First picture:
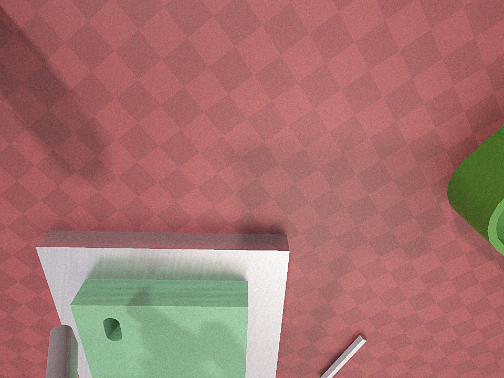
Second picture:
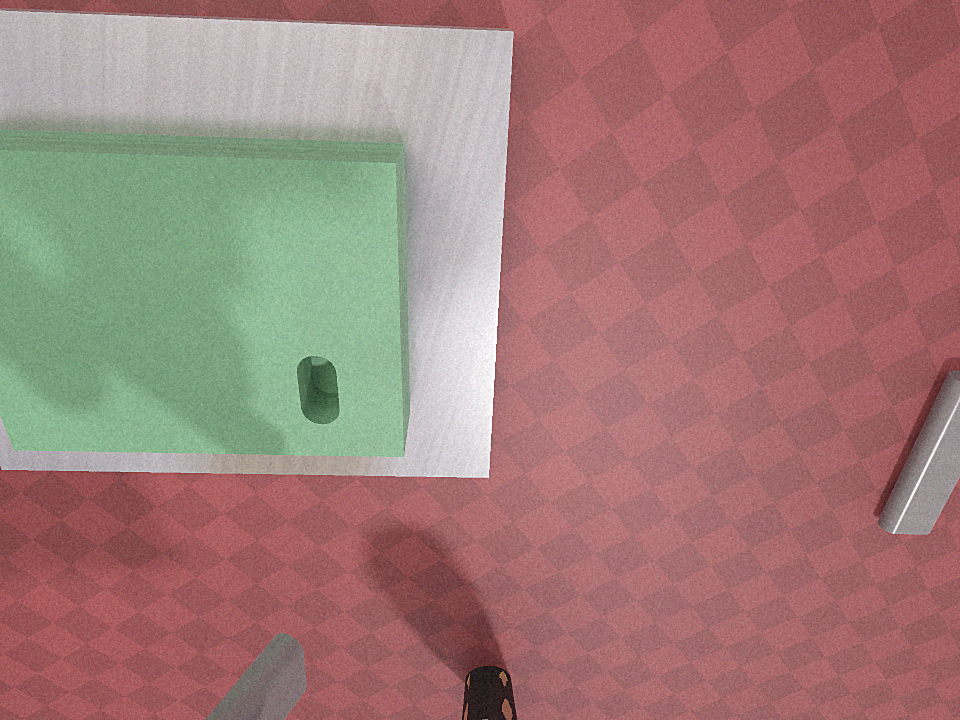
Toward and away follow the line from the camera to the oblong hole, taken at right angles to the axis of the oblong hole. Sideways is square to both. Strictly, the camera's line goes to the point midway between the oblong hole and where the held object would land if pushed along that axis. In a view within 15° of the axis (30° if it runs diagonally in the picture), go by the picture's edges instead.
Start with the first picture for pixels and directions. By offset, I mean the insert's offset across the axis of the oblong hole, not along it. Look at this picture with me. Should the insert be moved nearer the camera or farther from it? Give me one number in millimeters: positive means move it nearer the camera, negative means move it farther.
-26 mm
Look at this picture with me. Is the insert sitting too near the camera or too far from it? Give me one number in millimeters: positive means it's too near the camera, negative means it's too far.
+26 mm
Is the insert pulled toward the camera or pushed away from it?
pulled
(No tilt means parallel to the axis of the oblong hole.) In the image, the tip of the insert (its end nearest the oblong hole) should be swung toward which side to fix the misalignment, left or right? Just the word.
right
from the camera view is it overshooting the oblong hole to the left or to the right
to the left
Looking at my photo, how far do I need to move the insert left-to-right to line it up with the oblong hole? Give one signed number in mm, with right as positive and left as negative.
+12 mm
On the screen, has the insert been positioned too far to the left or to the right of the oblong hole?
It has been positioned too far to the left.
